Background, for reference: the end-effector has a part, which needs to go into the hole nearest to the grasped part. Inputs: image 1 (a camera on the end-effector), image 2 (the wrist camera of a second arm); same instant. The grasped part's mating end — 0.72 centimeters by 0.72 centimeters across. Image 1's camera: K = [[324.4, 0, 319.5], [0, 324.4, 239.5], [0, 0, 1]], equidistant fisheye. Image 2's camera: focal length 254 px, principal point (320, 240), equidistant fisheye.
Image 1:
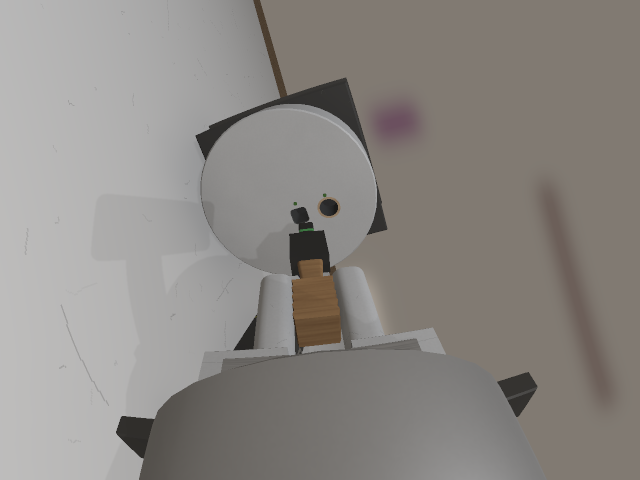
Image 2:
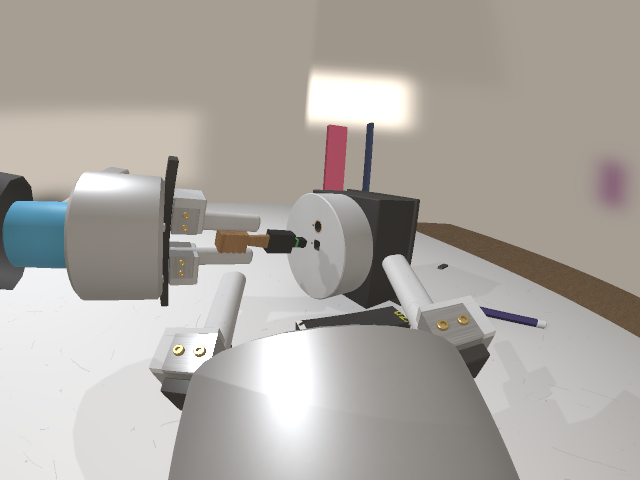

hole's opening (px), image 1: (299, 215)
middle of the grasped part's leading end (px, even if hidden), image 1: (305, 227)
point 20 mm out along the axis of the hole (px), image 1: (295, 232)
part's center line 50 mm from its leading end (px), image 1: (312, 287)
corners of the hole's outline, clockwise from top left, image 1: (290, 211), (304, 206), (309, 220), (295, 224)
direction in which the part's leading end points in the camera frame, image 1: [-0.09, -0.47, 0.88]
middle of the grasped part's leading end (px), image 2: (304, 242)
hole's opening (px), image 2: (316, 245)
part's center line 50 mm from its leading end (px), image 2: (248, 240)
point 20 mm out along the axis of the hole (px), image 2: (296, 247)
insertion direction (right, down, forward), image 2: [0.82, -0.09, 0.57]
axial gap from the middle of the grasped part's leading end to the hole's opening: 13.5 mm
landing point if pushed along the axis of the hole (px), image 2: (318, 241)
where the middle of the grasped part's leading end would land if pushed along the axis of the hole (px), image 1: (308, 216)

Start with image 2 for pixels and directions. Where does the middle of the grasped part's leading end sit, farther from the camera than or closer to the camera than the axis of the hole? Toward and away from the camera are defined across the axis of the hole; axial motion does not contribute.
closer

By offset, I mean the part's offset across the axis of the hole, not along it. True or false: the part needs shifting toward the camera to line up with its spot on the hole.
False

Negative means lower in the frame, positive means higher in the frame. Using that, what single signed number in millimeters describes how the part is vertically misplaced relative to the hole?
+3.4 mm

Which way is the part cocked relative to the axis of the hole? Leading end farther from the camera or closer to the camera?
farther

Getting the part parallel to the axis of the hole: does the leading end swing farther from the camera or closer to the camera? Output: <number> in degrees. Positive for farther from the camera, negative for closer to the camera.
-4

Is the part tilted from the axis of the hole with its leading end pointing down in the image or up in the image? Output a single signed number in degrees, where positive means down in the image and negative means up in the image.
6

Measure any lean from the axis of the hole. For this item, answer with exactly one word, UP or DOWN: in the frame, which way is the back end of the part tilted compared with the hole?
UP

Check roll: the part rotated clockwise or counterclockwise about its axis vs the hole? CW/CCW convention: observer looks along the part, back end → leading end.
clockwise

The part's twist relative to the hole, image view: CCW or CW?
CW
